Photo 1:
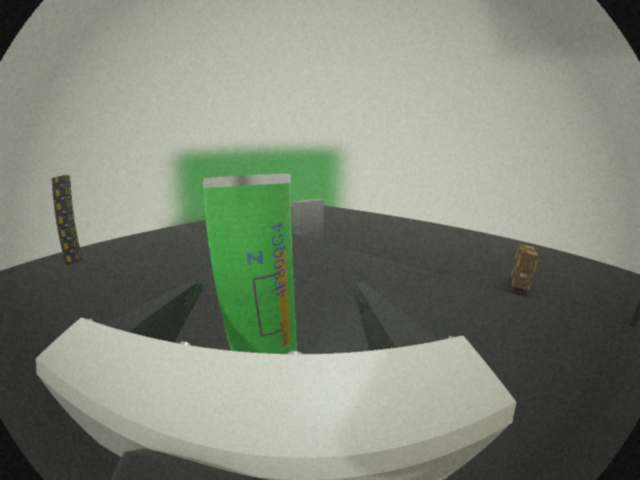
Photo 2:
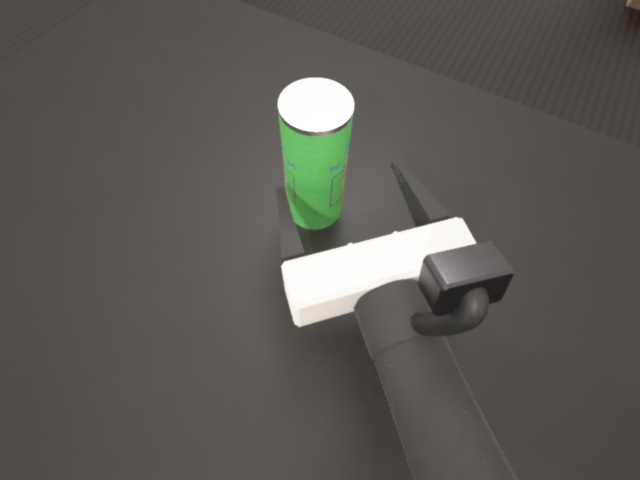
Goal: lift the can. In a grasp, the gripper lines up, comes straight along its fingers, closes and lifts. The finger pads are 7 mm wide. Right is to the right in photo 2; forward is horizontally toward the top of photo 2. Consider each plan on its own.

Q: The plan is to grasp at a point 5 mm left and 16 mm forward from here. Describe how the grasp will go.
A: It's held firmly, and lifts cleanly.

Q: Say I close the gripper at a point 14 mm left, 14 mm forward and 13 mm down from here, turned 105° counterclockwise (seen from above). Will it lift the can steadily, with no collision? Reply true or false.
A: true

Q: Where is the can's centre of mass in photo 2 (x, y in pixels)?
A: (315, 165)
